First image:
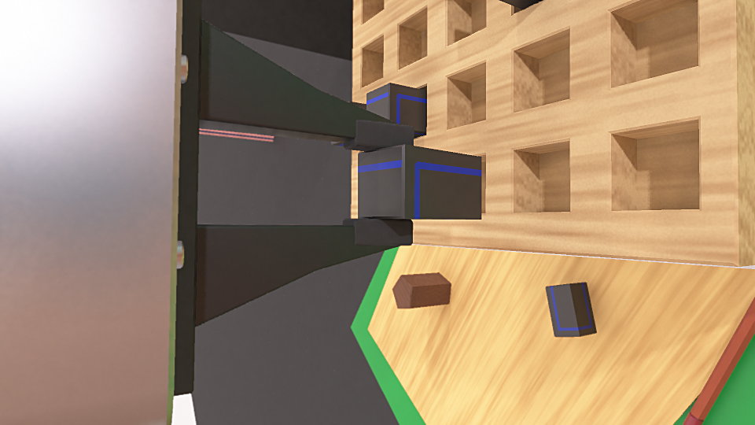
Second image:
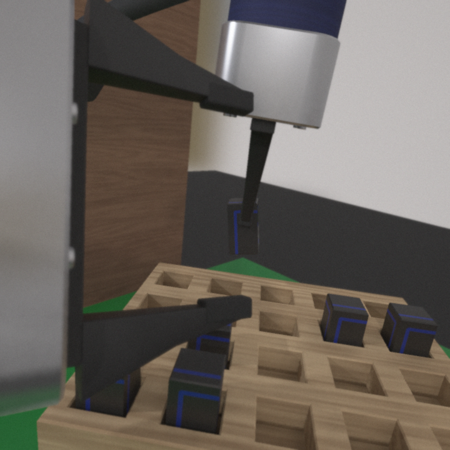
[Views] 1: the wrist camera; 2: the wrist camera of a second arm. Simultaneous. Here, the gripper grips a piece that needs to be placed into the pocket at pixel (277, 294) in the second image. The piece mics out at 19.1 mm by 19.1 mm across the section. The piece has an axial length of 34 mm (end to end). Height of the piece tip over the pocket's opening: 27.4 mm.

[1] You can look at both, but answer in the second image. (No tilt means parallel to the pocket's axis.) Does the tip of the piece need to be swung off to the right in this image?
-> No.
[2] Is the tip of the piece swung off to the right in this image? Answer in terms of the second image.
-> Yes.
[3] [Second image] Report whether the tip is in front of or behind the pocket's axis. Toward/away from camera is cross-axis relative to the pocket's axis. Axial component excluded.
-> Behind
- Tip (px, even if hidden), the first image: (457, 189)
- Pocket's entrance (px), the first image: (463, 185)
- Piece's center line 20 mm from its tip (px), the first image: (414, 186)
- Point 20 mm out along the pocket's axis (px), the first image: (424, 183)
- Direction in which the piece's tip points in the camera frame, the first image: [0.75, 0.02, 0.66]
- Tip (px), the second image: (244, 249)
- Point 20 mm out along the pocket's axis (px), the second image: (281, 267)
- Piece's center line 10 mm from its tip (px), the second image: (244, 235)
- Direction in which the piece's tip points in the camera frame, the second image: [0.04, 0.96, 0.27]
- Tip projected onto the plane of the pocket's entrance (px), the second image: (239, 285)
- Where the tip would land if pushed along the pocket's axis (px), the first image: (515, 193)
